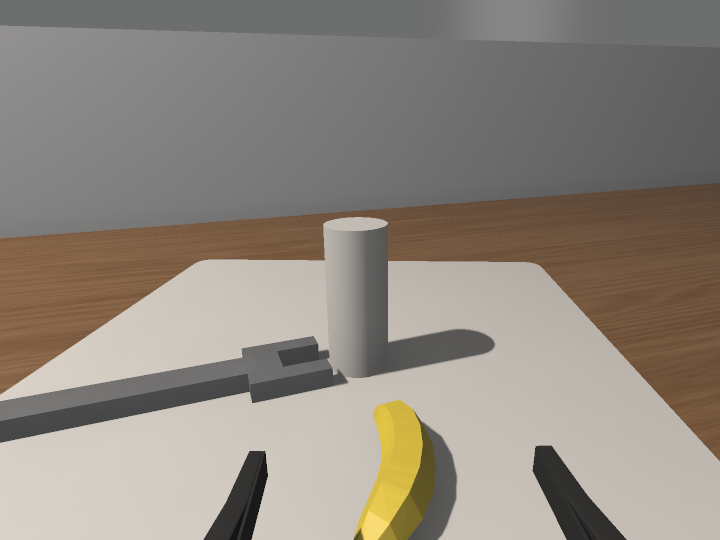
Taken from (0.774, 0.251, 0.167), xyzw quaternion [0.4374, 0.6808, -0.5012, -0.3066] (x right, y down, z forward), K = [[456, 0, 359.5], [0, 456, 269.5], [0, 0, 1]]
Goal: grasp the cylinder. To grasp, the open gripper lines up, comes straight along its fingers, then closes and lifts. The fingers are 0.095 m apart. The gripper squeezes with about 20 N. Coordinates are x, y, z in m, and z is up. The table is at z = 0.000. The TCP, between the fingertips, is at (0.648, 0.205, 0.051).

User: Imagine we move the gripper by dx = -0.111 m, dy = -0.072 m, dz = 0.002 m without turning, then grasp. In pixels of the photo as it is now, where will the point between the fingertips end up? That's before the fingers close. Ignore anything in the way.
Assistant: (355, 311)

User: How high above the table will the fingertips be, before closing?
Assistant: 0.053 m

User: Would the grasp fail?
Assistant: Yes.
